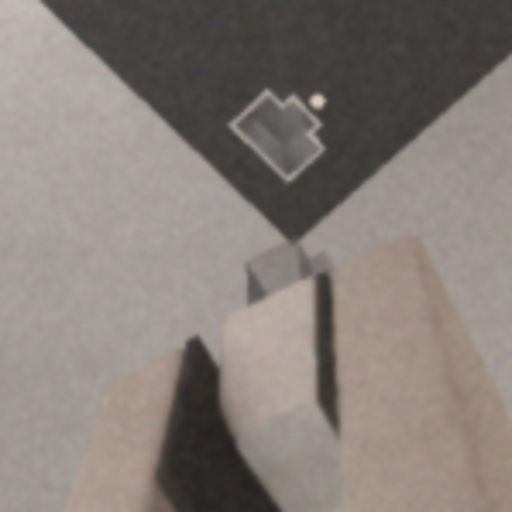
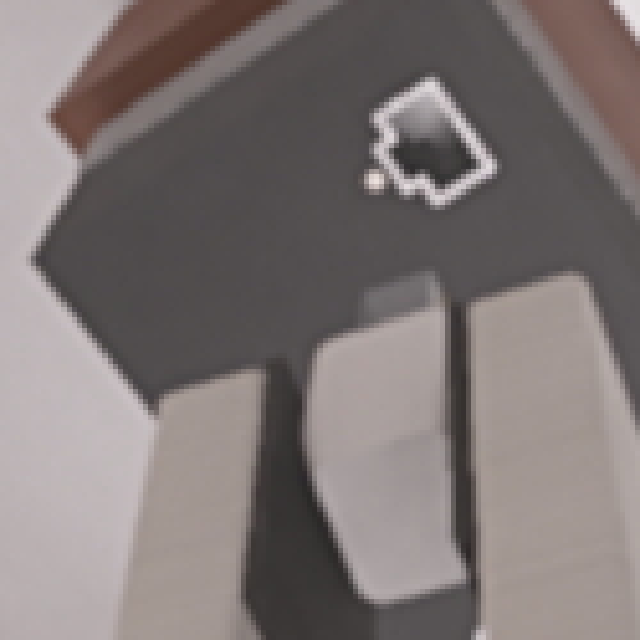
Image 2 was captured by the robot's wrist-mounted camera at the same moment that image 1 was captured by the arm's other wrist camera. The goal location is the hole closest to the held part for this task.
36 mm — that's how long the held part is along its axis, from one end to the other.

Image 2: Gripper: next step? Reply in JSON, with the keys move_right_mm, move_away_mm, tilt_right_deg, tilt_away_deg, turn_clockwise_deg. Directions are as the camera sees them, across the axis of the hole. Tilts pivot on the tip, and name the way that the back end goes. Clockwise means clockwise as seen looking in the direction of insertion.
{"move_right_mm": 0.0, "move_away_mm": 0.0, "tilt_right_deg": 0, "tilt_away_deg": 2, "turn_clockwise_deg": -15}
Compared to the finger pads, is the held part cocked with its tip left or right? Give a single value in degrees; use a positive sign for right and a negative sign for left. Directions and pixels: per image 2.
-1
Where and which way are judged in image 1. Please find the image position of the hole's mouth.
(278, 136)
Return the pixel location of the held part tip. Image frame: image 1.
(293, 285)
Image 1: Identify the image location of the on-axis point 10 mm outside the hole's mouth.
(280, 158)
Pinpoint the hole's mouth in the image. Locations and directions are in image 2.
(434, 142)
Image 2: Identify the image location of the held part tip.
(418, 335)
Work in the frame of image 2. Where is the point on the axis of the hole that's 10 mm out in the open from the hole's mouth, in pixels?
(431, 170)
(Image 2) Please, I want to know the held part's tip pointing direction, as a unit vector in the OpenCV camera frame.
[0.03, -0.34, 0.94]
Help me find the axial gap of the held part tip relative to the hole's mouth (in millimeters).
55 mm
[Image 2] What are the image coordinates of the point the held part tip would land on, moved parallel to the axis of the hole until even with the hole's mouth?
(434, 142)
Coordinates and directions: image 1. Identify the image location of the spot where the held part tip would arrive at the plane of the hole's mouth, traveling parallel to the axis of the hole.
(277, 137)
